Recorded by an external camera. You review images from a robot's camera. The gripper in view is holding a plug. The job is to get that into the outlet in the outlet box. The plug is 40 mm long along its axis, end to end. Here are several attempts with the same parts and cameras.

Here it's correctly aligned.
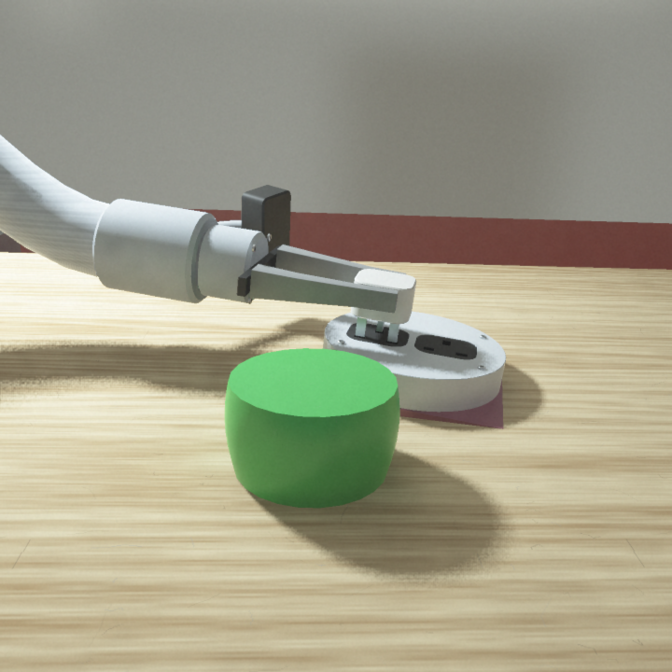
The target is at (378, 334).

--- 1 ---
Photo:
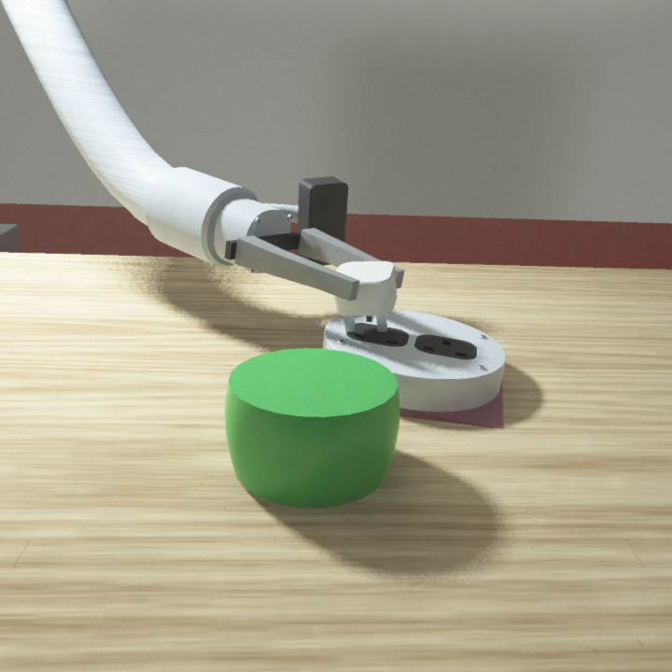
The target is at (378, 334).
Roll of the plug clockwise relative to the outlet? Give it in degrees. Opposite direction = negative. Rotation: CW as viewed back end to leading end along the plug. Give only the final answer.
-1
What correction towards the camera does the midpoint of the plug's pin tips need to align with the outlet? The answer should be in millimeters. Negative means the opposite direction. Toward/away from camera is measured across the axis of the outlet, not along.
4.7
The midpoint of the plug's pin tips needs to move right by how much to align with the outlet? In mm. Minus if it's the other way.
7.4
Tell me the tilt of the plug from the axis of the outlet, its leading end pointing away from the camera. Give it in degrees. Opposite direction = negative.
7
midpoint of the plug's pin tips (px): (368, 324)
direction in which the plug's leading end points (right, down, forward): [0.10, 0.89, 0.45]
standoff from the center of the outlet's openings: 4.3 mm

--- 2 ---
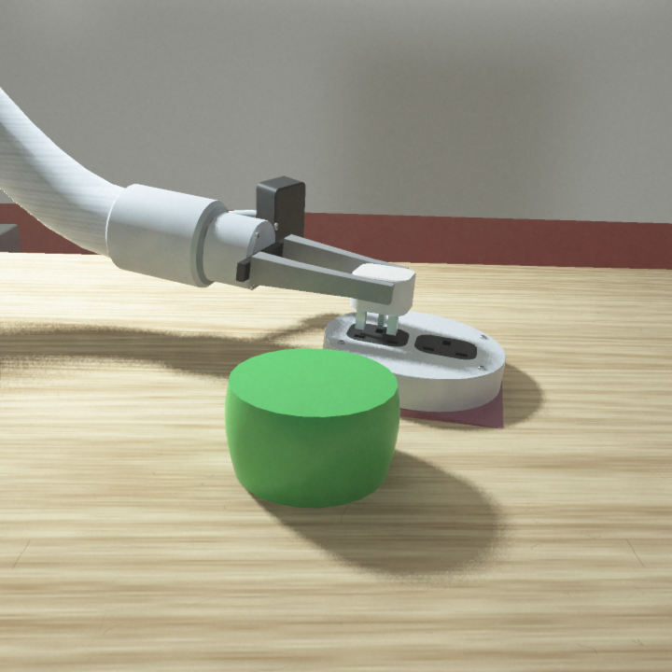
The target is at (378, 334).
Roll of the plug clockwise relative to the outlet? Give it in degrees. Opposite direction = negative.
6
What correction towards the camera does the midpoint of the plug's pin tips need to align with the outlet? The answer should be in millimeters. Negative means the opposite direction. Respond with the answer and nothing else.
5.1
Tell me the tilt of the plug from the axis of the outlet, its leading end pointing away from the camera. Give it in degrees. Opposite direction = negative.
-1
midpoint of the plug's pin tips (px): (379, 327)
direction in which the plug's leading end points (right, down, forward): [-0.08, 0.94, 0.33]
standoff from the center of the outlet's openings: 3.1 mm

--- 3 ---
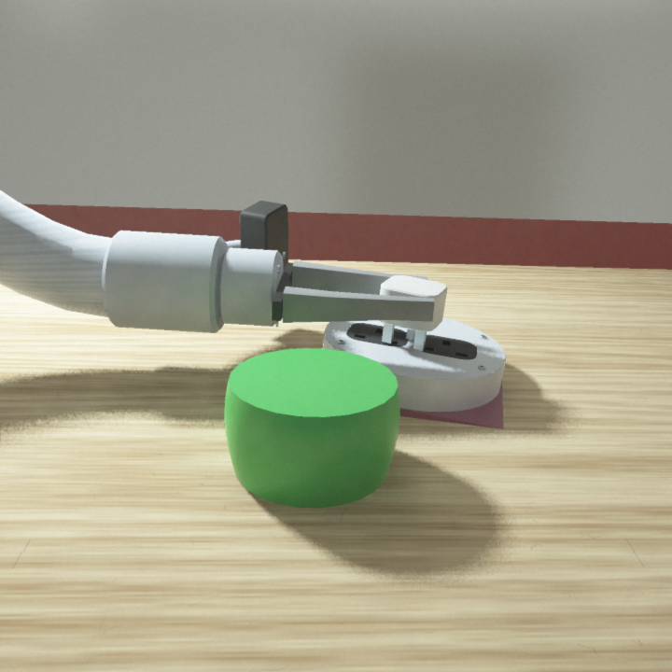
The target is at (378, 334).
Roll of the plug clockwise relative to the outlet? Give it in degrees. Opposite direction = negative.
11
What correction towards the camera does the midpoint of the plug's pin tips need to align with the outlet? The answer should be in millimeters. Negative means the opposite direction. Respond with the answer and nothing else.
-8.0
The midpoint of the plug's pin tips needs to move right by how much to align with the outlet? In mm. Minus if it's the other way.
-20.1
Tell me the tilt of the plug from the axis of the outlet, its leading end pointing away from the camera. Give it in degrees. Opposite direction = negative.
0
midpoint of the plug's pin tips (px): (407, 341)
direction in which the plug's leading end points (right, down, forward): [-0.09, 0.93, 0.35]
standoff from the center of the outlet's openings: 1.1 mm

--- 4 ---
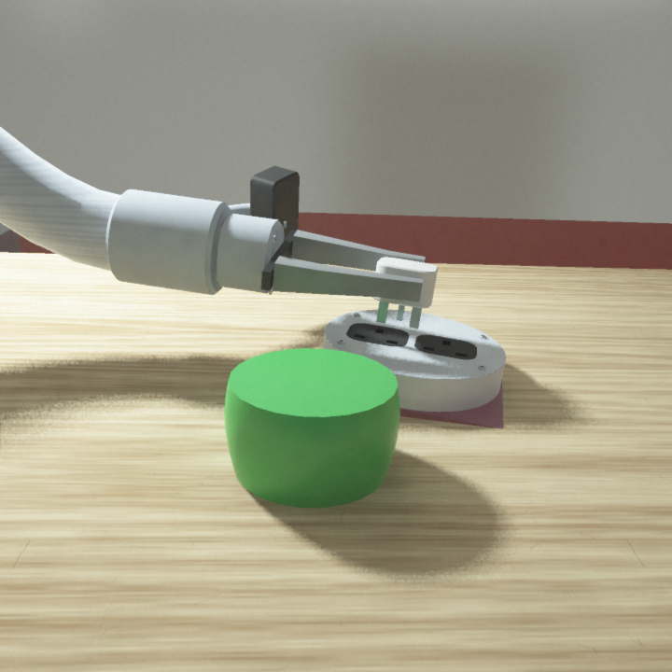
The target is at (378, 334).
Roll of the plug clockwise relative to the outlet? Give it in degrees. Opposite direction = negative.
-1
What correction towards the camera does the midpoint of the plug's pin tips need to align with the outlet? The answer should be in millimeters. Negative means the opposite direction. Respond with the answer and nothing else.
-1.0
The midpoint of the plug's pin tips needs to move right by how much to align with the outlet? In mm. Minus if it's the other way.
-12.5
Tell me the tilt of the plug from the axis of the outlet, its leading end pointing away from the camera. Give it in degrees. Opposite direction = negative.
-6
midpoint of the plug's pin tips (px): (398, 321)
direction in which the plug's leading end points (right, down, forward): [-0.14, 0.96, 0.26]
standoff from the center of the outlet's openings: 11.5 mm

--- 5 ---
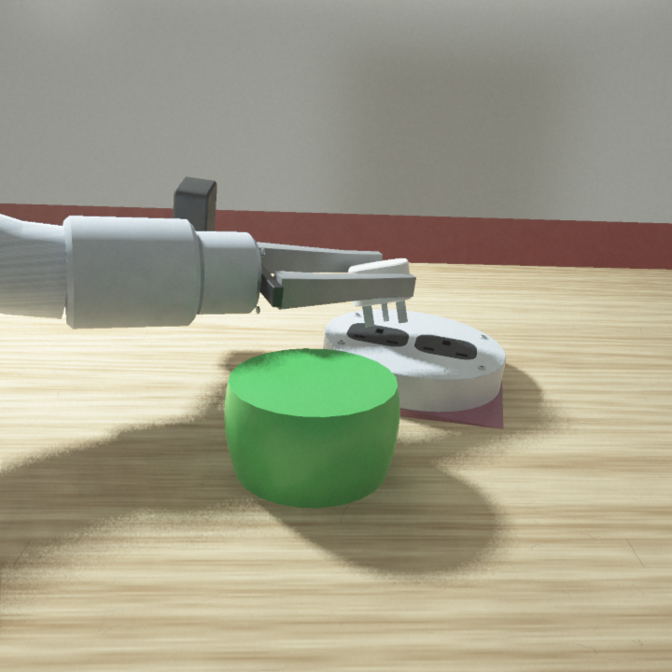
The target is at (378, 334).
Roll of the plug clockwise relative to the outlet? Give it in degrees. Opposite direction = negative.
-8
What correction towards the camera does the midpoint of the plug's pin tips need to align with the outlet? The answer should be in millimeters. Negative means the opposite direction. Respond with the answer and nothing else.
-5.0
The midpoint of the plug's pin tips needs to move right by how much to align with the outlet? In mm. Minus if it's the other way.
-4.4
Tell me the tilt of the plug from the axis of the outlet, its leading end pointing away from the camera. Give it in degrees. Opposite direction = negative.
-10
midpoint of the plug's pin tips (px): (386, 322)
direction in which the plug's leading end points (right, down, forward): [0.15, 0.97, 0.17]
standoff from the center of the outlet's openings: 11.2 mm
